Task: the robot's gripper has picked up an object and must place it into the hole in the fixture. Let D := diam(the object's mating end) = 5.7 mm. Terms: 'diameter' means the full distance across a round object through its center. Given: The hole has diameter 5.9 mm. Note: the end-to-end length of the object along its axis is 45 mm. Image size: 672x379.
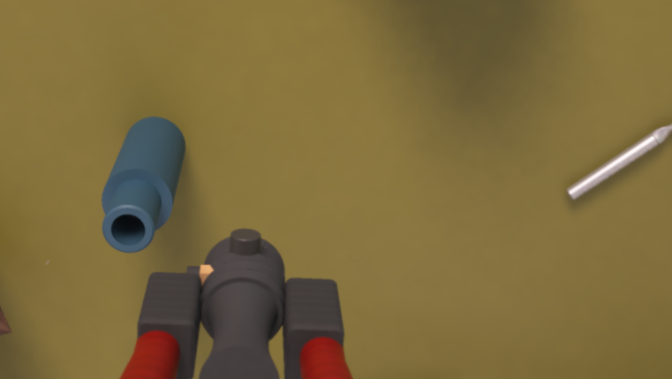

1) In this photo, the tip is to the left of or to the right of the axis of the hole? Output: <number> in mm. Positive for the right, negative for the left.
+20.0
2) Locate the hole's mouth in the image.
[128, 229]
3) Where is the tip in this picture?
[245, 240]
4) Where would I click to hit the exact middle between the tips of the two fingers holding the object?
[242, 303]
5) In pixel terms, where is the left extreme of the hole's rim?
[111, 226]
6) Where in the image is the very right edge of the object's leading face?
[257, 243]
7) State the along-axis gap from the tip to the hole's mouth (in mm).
4.8 mm
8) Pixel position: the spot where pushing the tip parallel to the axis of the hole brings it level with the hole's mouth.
[245, 229]
